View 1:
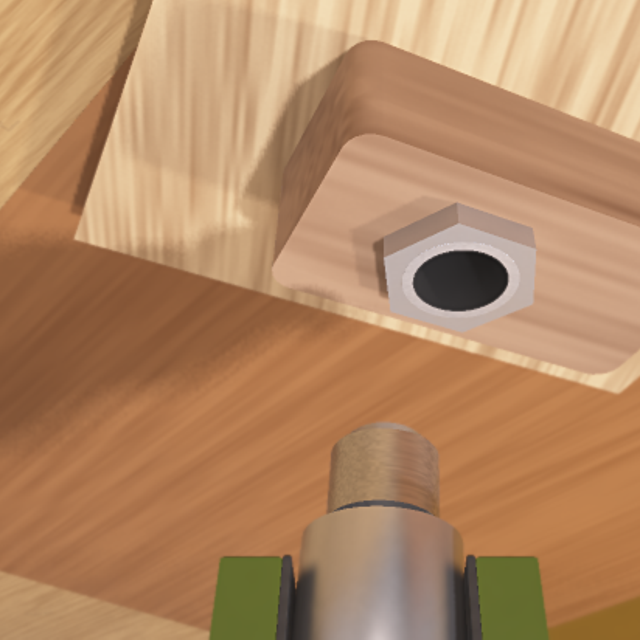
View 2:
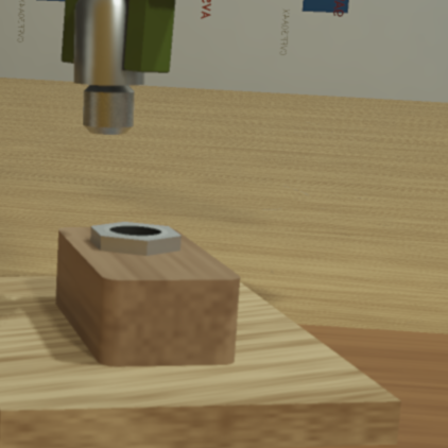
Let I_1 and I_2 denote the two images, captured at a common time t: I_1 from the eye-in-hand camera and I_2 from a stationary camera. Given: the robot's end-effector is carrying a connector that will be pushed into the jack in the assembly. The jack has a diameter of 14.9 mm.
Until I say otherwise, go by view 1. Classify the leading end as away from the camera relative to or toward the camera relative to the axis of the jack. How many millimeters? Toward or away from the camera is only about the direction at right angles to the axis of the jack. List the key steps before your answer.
View 1: leading end at (385, 441), jack at (460, 281)
View 2: leading end at (107, 133), jack at (135, 230)
Let g be the gap along the axis, d the offset away from view 1's camera, and s the offset to the right in view 1
s ≈ -11.9 mm
In view 1 it looks 20.8 mm out along the axis: 0.77 g + 0.64 d + 0.04 s = 20.8
In view 2 it looks 27.3 mm out along the axis: 0.98 g - 0.13 d - 0.14 s = 27.3
Solving: g = 26.4 mm, d = 1.5 mm
Final answer: away, 1.5 mm

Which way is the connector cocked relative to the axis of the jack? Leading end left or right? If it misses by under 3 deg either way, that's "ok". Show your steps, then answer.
Leading end at (385, 441)
20 mm back along its center line: (380, 593)
If it were straight, that would be at (386, 593)
The difference has a component of 5.6 px left
At about 8.38 px/mm, that's 5.6 / 8.38 = 0.7 mm
Its tail end leans asin(0.7 / 20) = 2° that way, so its leading end points right
Final answer: ok

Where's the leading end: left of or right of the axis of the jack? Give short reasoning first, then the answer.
Leading end at (385, 441), jack at (460, 281)
Gap along the axis ≈ 26.3 mm
Pushed straight in, it lands at (384, 290)
Its miss has a component of 76.5 px left
Scale that way ≈ 6.42 px/mm
Offset = 76.5 / 6.42 = 11.9 mm
Final answer: left
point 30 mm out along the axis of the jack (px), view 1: (475, 458)
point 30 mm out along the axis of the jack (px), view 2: (141, 124)
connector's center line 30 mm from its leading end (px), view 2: (110, 26)
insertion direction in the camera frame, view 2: [-0.04, 0.98, 0.19]
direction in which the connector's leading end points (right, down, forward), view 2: [-0.02, 0.99, 0.17]
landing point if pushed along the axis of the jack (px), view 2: (103, 223)
